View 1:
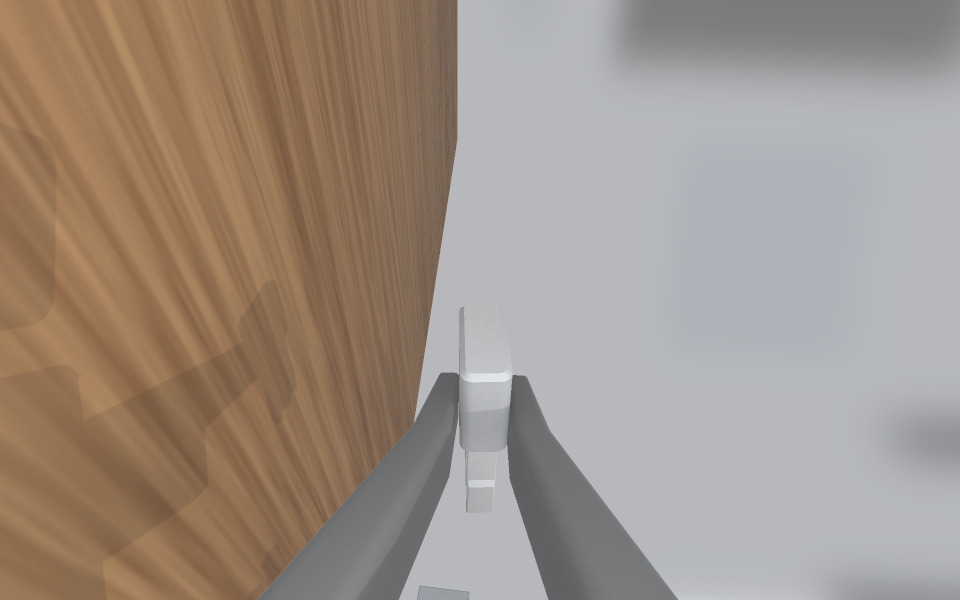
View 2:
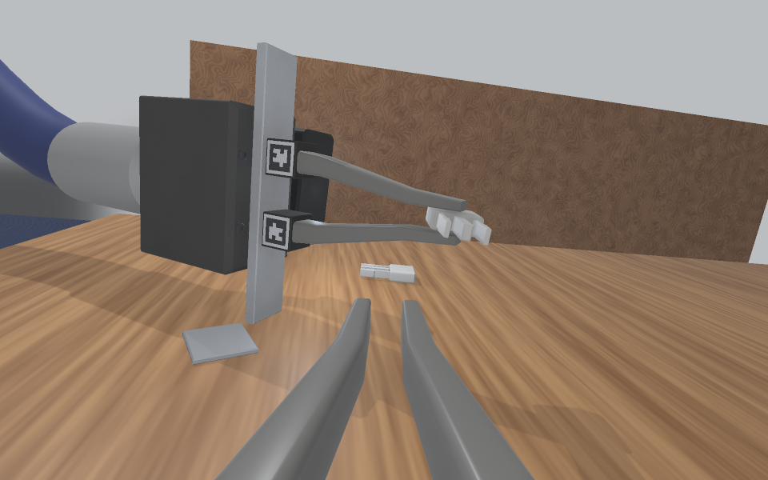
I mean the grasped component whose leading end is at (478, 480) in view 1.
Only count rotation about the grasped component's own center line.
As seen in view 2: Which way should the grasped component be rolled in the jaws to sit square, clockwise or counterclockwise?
Counterclockwise
